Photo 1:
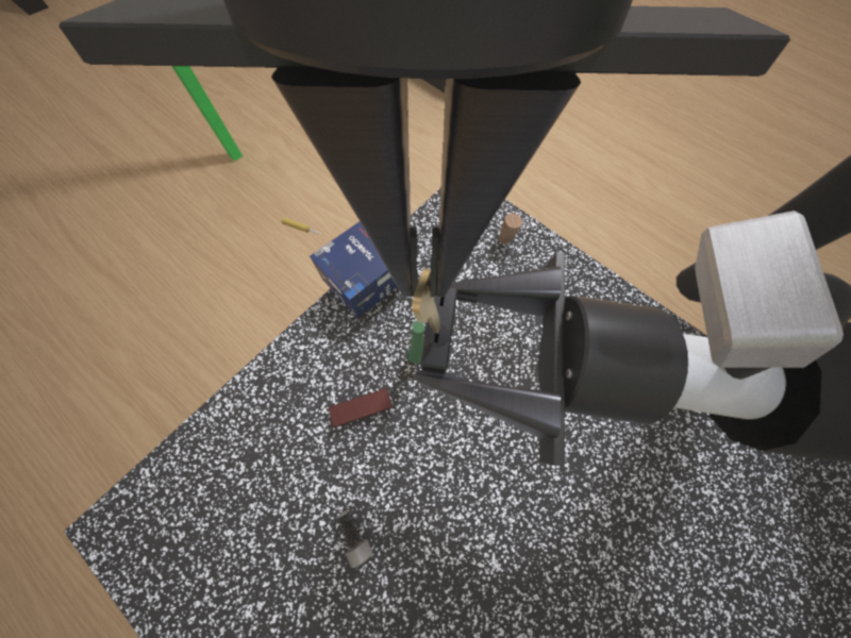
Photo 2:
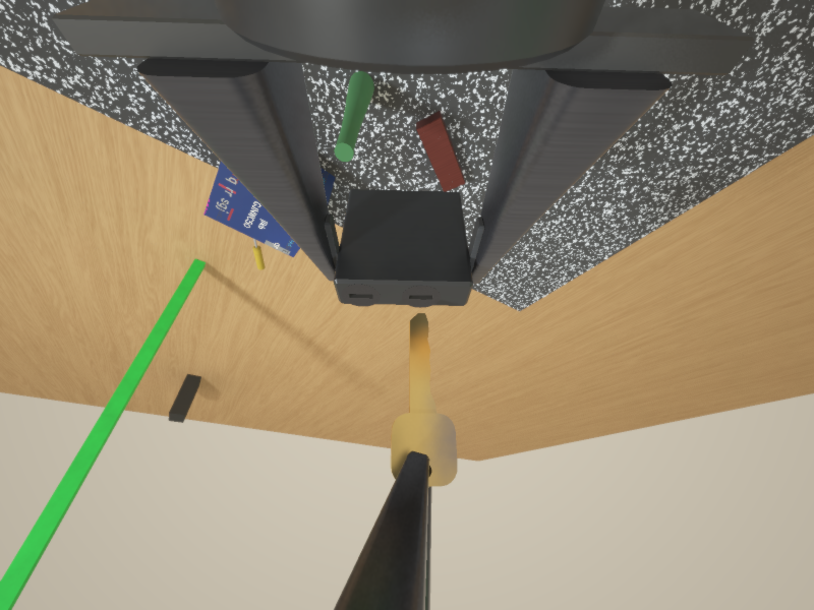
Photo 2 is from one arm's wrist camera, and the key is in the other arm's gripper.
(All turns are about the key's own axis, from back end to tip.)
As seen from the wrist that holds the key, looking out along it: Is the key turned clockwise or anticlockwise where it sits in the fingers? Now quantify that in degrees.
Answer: Clockwise, 15.4°

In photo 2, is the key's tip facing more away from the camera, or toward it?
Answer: Away

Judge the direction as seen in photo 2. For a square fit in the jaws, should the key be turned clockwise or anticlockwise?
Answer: Anticlockwise

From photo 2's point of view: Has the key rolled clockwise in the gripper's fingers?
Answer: Yes

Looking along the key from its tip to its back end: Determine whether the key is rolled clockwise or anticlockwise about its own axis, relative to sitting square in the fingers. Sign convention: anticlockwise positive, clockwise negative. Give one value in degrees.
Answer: 15.4
